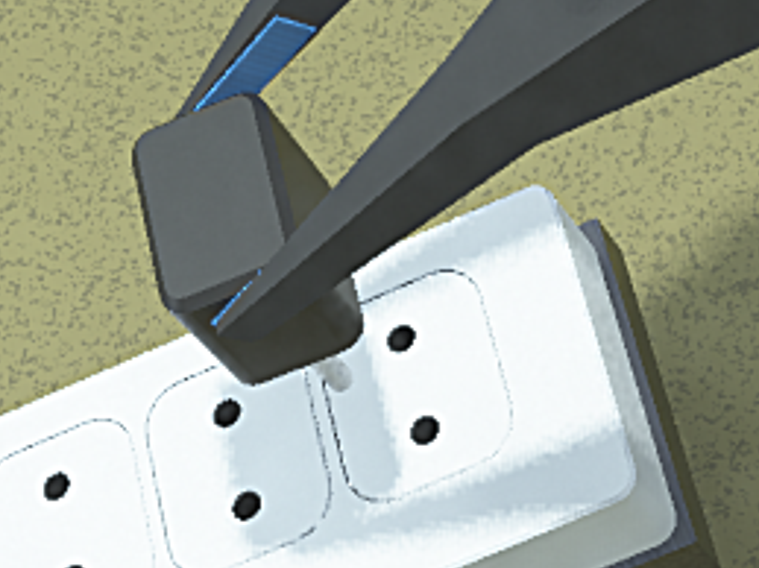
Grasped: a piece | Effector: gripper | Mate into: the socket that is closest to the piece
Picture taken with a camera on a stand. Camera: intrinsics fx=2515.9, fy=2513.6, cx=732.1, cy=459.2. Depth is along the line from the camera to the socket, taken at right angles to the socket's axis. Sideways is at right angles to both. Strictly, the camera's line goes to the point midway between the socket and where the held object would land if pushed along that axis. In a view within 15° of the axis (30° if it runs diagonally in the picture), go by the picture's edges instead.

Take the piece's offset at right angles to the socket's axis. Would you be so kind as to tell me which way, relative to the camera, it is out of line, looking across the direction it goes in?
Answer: Away from the camera

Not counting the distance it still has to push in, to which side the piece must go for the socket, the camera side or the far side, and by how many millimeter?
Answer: To the camera side, 2.0 mm.

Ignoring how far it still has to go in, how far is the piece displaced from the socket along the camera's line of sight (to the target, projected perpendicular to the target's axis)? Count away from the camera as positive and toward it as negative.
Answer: +2.0 mm

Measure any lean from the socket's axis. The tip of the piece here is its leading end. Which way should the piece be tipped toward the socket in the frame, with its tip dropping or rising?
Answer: rising

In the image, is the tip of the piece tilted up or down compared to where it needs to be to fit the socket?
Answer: down

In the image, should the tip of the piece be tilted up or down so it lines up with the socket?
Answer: up

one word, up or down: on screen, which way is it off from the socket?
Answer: down
